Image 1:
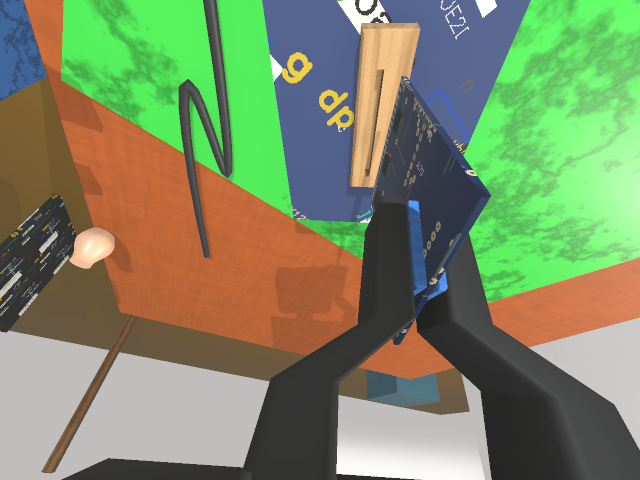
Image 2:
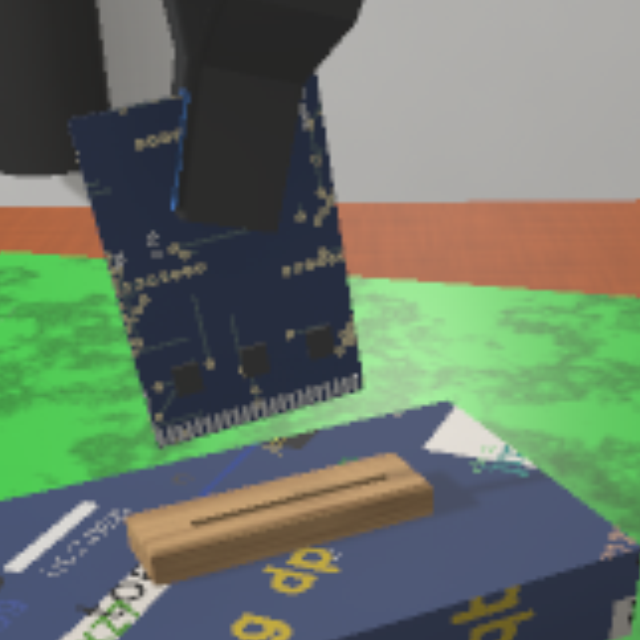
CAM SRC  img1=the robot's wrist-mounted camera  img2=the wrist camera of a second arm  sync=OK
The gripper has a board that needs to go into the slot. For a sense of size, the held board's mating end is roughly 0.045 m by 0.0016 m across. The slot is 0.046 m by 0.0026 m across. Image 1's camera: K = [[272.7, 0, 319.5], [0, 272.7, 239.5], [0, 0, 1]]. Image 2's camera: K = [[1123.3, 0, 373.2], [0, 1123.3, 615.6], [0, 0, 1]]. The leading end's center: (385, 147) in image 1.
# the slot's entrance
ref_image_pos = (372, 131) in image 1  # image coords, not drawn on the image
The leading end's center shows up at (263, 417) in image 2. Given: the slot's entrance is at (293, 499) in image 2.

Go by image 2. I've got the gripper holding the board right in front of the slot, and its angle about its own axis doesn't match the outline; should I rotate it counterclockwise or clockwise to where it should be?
Rotate it 5° counterclockwise.
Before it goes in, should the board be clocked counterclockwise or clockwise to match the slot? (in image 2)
counterclockwise
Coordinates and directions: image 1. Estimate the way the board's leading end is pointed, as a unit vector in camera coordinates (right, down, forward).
[0.05, -0.69, 0.72]
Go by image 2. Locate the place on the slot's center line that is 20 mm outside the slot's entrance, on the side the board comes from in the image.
(288, 414)
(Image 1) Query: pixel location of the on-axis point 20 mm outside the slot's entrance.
(374, 159)
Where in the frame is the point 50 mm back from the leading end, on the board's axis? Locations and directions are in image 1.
(414, 245)
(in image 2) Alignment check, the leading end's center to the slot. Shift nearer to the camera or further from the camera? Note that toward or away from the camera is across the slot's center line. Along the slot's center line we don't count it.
nearer
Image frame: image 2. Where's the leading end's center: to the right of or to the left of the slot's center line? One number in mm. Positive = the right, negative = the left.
-5.2
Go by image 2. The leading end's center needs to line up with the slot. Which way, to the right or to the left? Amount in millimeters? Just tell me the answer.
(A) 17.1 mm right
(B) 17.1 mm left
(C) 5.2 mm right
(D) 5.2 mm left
C
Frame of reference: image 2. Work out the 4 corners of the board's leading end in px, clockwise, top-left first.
(159, 446), (360, 387), (363, 390), (160, 449)
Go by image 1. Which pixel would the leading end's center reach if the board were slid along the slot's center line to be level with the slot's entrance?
(382, 121)
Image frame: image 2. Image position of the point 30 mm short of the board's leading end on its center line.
(233, 276)
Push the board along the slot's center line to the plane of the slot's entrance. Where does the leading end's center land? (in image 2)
(269, 496)
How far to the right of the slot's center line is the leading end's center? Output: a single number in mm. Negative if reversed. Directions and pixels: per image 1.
4.4
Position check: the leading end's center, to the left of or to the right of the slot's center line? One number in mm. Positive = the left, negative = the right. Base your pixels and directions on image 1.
-4.4
